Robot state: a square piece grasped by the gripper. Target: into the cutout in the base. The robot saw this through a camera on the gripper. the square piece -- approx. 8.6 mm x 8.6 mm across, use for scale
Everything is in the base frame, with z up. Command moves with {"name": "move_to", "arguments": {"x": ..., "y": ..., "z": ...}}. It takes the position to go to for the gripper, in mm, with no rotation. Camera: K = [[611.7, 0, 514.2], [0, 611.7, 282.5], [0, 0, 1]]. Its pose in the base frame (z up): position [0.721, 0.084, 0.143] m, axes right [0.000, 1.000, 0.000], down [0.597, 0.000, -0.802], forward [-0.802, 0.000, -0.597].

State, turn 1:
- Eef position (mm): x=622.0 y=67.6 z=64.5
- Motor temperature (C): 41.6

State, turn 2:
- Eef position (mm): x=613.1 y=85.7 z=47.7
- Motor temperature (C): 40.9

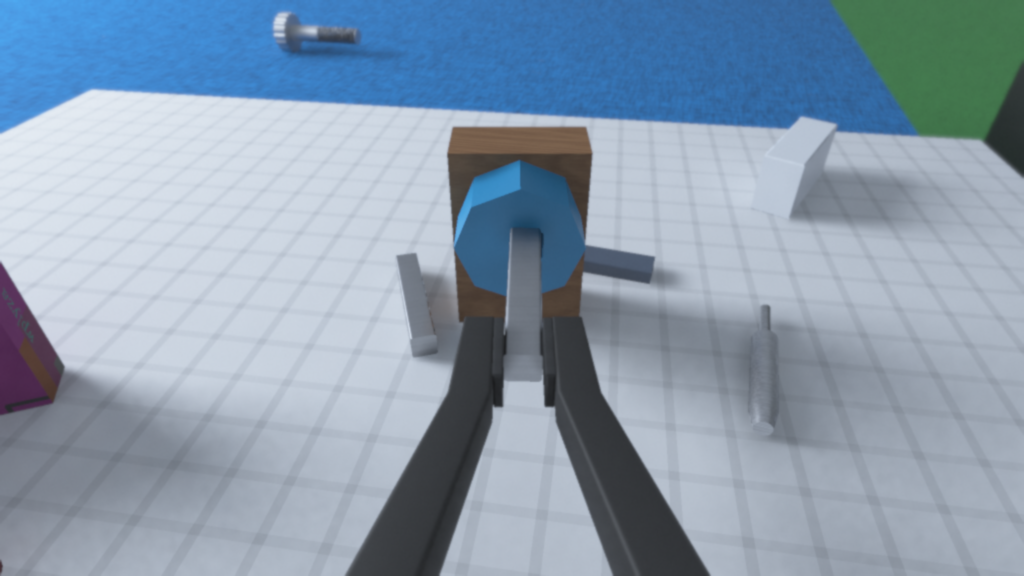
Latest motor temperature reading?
40.9 C
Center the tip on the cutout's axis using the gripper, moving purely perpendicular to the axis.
{"name": "move_to", "arguments": {"x": 613.1, "y": 86.4, "z": 44.9}}
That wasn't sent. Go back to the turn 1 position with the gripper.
{"name": "move_to", "arguments": {"x": 622.0, "y": 67.6, "z": 64.5}}
